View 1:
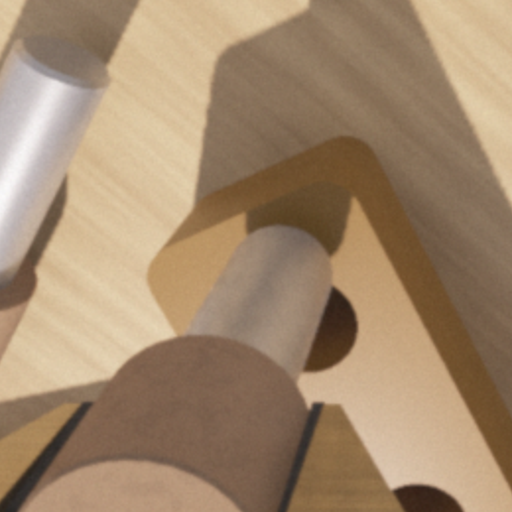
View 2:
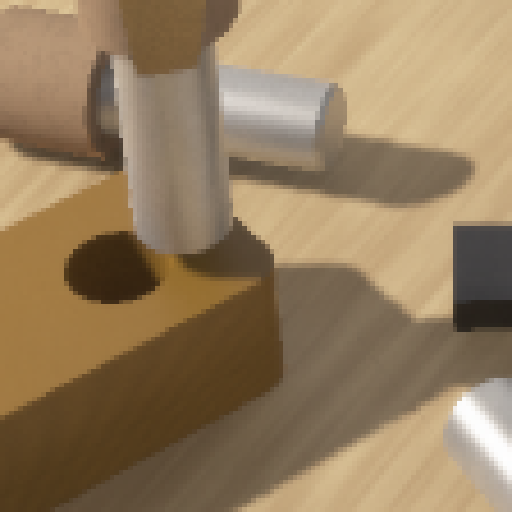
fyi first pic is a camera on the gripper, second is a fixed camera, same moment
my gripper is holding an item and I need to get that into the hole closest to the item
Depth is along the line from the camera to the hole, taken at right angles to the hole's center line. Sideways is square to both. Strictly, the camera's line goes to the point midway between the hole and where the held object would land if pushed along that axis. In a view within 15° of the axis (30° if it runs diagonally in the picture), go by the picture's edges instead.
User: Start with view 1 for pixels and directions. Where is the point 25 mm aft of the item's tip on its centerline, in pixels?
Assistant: (248, 342)
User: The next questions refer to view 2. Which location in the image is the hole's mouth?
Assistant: (117, 267)
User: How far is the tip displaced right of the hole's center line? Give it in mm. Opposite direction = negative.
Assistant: 12.9
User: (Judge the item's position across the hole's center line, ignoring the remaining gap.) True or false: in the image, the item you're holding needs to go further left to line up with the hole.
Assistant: True
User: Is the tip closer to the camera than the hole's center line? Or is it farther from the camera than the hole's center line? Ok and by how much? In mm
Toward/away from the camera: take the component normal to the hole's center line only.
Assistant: 3.2 mm farther
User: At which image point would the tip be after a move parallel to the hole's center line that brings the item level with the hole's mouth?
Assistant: (186, 245)
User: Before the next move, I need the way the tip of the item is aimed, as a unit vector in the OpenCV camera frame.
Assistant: [0.06, 0.81, 0.58]
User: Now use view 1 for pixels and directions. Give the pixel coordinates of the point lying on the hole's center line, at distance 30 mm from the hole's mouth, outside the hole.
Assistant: (269, 420)
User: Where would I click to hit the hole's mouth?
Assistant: (305, 325)
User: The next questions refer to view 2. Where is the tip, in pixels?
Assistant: (184, 225)
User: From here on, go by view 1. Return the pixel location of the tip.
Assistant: (282, 271)
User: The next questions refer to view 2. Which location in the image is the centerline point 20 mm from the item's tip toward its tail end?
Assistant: (174, 138)
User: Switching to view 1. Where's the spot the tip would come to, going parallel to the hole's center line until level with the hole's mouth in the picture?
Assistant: (288, 259)
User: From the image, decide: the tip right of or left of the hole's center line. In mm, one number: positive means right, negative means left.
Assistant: -7.6
